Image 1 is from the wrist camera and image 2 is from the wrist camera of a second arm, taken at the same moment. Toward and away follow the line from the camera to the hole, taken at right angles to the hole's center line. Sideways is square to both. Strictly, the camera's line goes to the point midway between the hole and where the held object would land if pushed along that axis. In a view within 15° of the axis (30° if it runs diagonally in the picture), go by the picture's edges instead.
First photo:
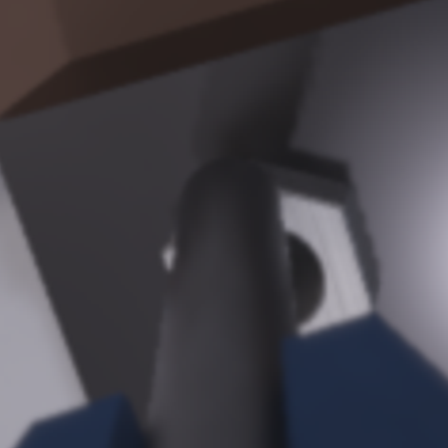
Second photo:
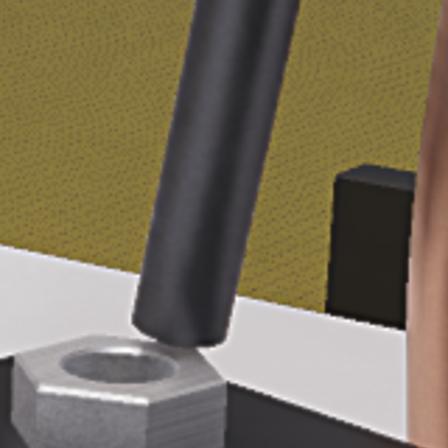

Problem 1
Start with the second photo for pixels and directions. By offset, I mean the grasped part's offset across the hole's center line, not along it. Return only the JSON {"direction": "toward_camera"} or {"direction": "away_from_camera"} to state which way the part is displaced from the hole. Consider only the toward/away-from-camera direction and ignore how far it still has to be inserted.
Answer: {"direction": "away_from_camera"}

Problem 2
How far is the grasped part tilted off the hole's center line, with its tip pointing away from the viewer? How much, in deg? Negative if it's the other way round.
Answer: 6.9

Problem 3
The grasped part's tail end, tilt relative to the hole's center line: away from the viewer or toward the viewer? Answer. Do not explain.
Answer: Toward
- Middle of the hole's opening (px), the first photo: x=267, y=281
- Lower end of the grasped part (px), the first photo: x=230, y=207
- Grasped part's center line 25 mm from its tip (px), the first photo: x=230, y=283
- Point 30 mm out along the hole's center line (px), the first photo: x=211, y=413
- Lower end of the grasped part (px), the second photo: x=179, y=327
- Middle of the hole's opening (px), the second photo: x=119, y=365
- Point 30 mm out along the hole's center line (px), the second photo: x=133, y=64
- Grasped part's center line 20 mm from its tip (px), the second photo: x=218, y=142
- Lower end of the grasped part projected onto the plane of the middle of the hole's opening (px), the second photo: x=177, y=347
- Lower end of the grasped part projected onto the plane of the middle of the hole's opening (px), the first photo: x=234, y=200

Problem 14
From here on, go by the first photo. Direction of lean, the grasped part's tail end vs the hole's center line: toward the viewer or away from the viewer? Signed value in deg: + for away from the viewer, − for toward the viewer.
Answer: -7.7
